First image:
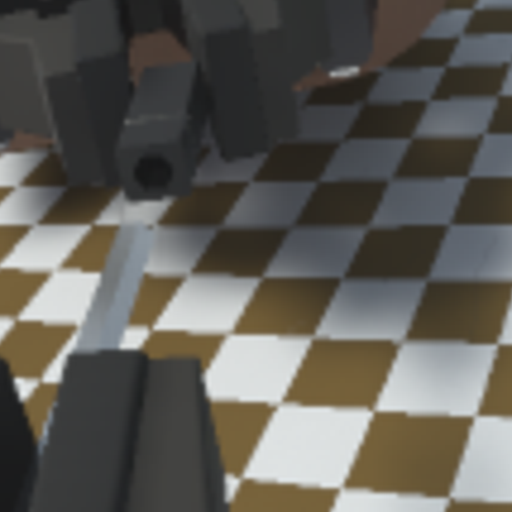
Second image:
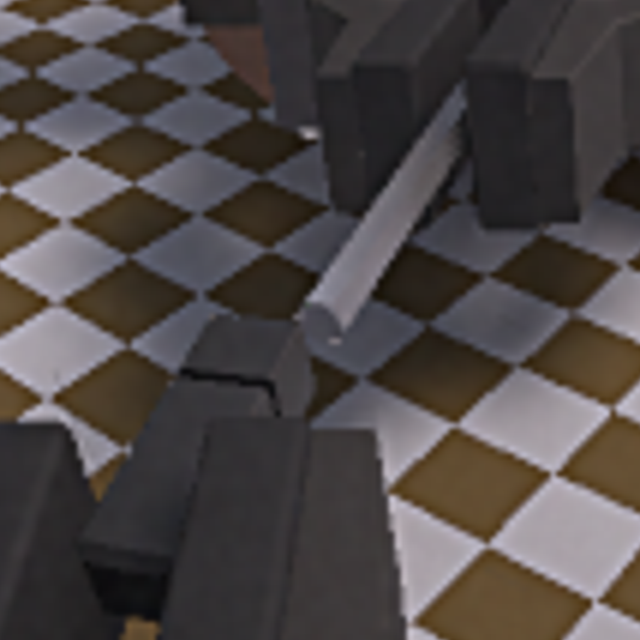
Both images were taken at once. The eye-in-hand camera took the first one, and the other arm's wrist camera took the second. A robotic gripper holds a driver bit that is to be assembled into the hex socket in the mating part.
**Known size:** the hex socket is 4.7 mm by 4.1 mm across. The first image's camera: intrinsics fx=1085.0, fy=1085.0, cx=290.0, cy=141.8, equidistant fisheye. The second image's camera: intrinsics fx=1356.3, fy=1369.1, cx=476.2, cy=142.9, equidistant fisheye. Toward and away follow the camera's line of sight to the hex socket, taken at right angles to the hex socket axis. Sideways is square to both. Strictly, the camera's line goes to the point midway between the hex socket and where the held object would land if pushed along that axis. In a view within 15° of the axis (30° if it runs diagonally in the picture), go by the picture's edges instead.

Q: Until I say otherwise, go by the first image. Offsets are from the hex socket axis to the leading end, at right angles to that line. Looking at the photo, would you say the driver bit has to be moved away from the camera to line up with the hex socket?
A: No

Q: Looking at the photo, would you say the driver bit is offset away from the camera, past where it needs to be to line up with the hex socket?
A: Yes

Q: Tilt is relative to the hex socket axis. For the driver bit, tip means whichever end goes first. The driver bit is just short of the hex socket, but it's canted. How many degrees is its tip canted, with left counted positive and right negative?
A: -3°

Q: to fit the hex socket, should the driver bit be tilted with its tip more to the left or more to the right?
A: left

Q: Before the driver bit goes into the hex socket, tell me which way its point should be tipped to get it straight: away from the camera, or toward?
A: Away

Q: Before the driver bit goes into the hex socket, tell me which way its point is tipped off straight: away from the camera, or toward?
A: Toward
